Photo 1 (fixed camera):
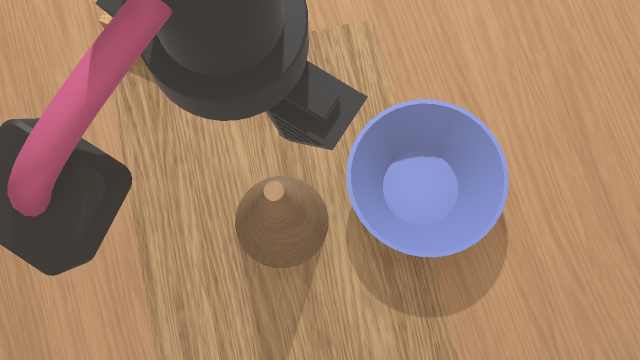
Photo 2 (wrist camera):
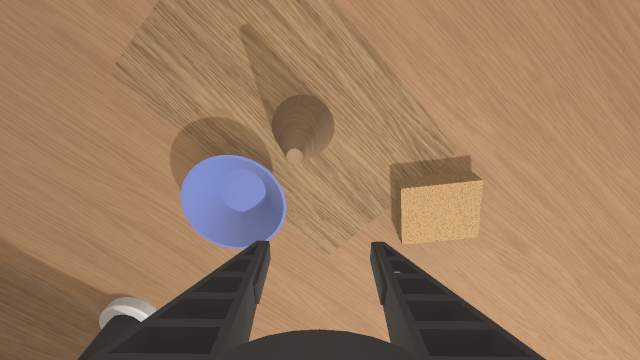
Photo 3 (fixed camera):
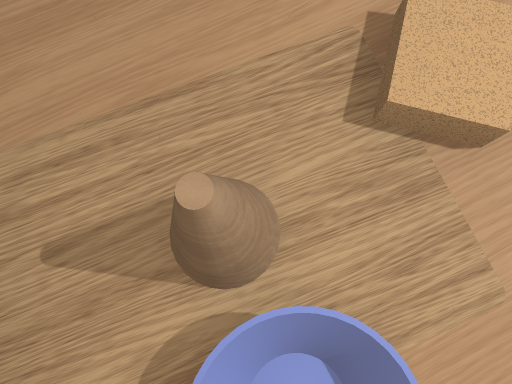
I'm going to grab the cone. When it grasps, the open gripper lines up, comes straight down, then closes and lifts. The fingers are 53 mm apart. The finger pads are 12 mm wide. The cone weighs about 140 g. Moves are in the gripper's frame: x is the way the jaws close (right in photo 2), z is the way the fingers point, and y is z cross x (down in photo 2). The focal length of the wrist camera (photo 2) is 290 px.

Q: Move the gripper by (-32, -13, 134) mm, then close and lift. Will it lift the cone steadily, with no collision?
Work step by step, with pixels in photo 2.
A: Open fingertips: (258, 152) and (315, 152)
Their height above the table: 99 mm
Way in: clear.
The fingers overlap it by 22 mm from their tips.
Width at the pads: 24 mm
Once gripped, the pads press on it about 15° from head-on.
Weight: about 140 g
Center of mass: (301, 133), 4 mm horizontally from the middle of where it's gripped
The pads can hold that.
Answer: Yes

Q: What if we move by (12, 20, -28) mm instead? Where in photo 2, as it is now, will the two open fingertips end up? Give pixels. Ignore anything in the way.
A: (288, 322) and (402, 323)

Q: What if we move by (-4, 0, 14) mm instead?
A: (267, 235) and (359, 236)

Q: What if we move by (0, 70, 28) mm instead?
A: (282, 308) and (357, 308)

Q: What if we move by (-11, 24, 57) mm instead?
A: (269, 231) and (340, 231)
